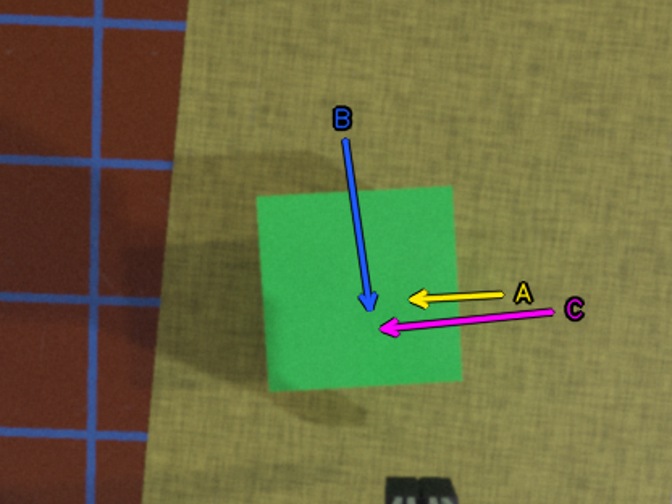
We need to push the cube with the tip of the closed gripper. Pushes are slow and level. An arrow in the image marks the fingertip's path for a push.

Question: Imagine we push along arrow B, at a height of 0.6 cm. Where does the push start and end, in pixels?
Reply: From (345, 140) to (369, 308)

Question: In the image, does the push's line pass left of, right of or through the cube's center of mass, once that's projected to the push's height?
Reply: Through it

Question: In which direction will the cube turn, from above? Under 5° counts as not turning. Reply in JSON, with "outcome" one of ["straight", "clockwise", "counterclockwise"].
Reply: {"outcome": "straight"}
